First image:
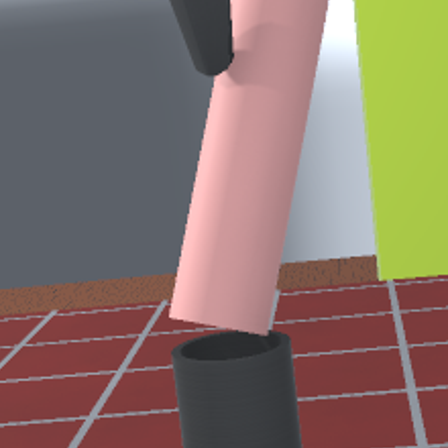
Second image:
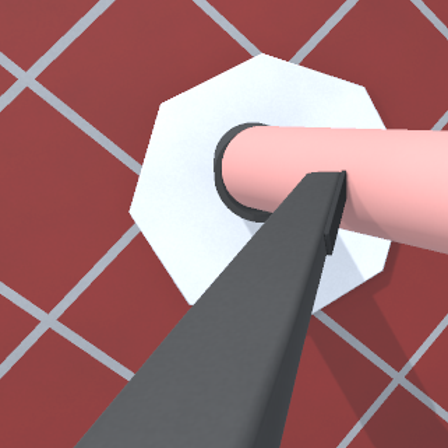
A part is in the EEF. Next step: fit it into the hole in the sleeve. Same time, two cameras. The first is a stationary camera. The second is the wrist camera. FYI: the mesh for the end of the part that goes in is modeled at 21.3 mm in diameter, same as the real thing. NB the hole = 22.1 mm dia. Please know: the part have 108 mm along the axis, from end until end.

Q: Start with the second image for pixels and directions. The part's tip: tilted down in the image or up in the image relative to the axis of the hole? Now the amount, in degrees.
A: 0 degrees
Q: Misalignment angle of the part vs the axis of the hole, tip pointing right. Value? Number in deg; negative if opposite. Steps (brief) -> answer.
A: Tip at (261, 167)
50 mm back along its center line: (374, 182)
If it were straight, that would be at (280, 189)
The difference has a component of 96.9 px right
At about 5.16 px/mm, that's 96.9 / 5.16 = 18.8 mm
Its rear end leans asin(18.8 / 50) = 22° that way, so its tip points left
Final answer: -22
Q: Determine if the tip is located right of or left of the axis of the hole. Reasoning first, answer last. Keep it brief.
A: Tip at (261, 167), hole at (265, 174)
Gap along the axis ≈ 4.1 mm
Pushed straight in, it lands at (260, 166)
Its miss has a component of 4.3 px left
Scale that way ≈ 3.92 px/mm
Offset = 4.3 / 3.92 = 1.1 mm
Final answer: Left
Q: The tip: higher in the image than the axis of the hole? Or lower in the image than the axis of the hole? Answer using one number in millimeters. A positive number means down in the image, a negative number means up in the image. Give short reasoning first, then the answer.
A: Tip at (261, 167), hole at (265, 174)
Gap along the axis ≈ 4.1 mm
Pushed straight in, it lands at (260, 166)
Its miss has a component of 9.0 px up in the image
Scale that way ≈ 3.78 px/mm
Offset = 9.0 / 3.78 = 2.4 mm
Final answer: -2.4
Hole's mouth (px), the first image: (231, 345)
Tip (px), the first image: (218, 326)
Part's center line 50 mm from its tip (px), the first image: (261, 99)
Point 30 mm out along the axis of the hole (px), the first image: (215, 207)
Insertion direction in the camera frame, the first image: [0.10, 0.98, 0.18]
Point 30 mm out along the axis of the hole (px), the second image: (275, 187)
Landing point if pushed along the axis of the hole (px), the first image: (220, 345)
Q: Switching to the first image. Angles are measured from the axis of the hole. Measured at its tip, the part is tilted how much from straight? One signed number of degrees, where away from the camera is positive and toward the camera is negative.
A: -14°
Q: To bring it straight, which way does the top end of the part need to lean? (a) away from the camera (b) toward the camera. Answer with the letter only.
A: b
